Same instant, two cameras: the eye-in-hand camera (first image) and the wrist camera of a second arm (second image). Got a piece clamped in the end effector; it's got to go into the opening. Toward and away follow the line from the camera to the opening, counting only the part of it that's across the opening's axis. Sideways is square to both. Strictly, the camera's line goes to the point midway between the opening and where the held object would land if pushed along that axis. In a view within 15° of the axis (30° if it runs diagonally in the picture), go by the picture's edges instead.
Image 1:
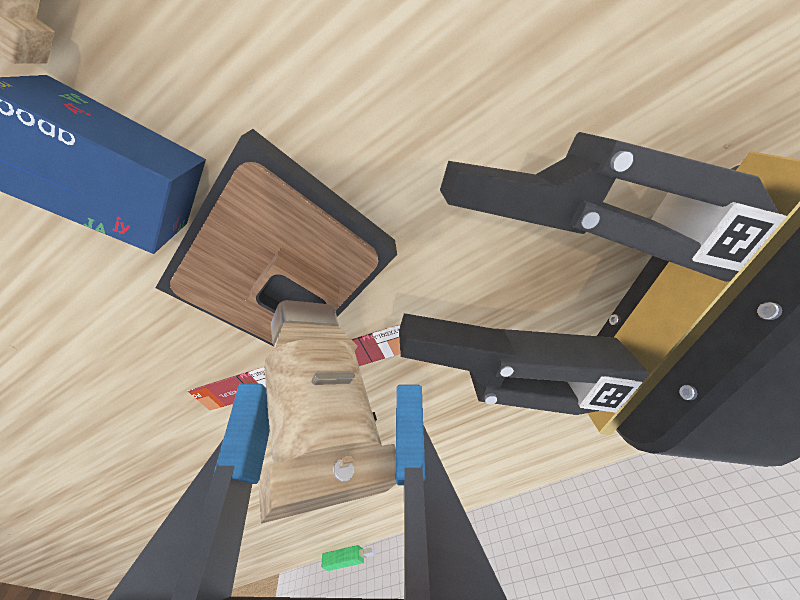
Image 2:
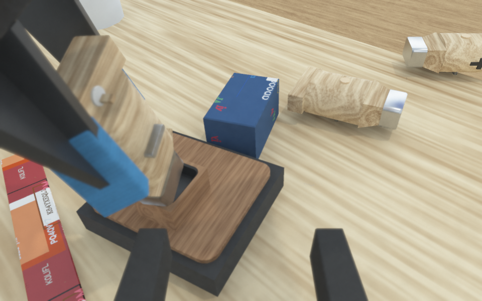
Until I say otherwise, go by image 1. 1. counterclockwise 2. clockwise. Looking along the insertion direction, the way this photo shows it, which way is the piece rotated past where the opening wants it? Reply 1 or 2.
1
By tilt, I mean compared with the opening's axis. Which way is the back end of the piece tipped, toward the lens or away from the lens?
Away from the lens
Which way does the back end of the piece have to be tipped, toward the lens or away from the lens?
Toward the lens
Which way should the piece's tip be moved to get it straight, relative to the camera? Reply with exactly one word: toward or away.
away
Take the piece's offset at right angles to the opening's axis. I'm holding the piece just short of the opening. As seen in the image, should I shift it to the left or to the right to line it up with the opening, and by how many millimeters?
To the left, 5 mm
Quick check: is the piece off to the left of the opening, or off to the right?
It's off to the right.
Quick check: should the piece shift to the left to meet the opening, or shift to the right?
It should shift to the left.
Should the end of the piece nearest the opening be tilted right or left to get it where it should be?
right
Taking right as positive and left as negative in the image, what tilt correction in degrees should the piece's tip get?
19°
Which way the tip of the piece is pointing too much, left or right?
It points too much to the left.
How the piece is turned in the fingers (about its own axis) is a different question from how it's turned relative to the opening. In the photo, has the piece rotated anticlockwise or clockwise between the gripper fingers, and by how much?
It has rotated 29° clockwise between the fingers.
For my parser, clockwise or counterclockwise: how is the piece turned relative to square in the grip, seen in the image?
clockwise
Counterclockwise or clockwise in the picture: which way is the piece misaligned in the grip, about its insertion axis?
clockwise
